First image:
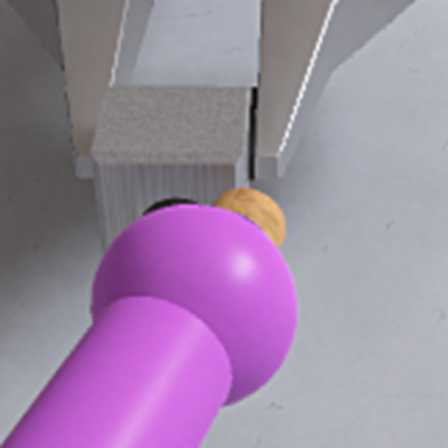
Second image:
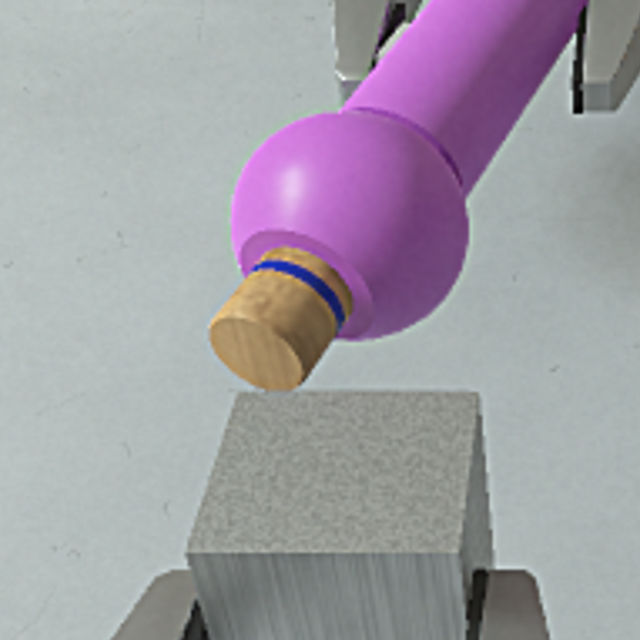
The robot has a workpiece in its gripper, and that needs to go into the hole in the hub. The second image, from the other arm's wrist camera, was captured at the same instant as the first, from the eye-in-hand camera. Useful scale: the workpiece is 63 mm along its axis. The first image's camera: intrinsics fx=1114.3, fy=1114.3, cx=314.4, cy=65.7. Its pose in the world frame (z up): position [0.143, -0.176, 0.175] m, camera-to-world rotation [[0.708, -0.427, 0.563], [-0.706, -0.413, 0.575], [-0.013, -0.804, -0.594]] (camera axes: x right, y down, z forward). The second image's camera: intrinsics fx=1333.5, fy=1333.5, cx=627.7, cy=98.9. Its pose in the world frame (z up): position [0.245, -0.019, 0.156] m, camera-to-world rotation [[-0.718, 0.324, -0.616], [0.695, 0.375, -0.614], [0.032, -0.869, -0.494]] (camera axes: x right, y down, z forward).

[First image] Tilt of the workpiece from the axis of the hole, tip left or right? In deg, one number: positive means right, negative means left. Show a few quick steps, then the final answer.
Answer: Tip at (250, 219)
30 mm back along its center line: (139, 392)
If it were straight, that would be at (240, 420)
The difference has a component of 103.6 px left
At about 10.36 px/mm, that's 103.6 / 10.36 = 10.0 mm
Its tail end leans asin(10.0 / 30) = 19° that way, so its tip points right
=> +19
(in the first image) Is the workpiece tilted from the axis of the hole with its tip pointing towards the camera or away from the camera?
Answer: Away
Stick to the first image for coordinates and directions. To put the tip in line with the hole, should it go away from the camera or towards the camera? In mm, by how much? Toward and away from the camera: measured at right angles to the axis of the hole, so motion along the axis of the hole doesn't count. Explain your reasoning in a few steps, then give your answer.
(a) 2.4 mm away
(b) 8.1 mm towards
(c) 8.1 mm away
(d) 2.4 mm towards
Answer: The first image: tip at (250, 219), hole at (177, 227)
The second image: tip at (255, 355), hole at (365, 477)
Let g be the gap along the axis, d the offset away from the first image's camera, and s the offset to the right in the first image
s ≈ 8.8 mm
In the first image it looks -1.9 mm out along the axis: 0.65 g + 0.76 d - 0.04 s = -1.9
In the second image it looks 8.4 mm out along the axis: 0.77 g - 0.6 d - 0.21 s = 8.4
Solving: g = 7.0 mm, d = -8.1 mm
=> c
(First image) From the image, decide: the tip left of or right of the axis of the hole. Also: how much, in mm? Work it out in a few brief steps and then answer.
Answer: Tip at (250, 219), hole at (177, 227)
Gap along the axis ≈ 7.0 mm
Pushed straight in, it lands at (252, 183)
Its miss has a component of 70.0 px right
Scale that way ≈ 7.93 px/mm
Offset = 70.0 / 7.93 = 8.8 mm
=> 8.8 mm right
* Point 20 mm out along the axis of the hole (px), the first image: (162, 343)
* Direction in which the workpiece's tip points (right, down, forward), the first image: [0.31, -0.44, 0.84]
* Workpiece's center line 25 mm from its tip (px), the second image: (391, 170)
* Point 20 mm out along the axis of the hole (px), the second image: (399, 311)
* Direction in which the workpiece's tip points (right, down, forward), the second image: [-0.33, 0.58, -0.74]
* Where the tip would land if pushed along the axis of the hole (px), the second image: (235, 417)
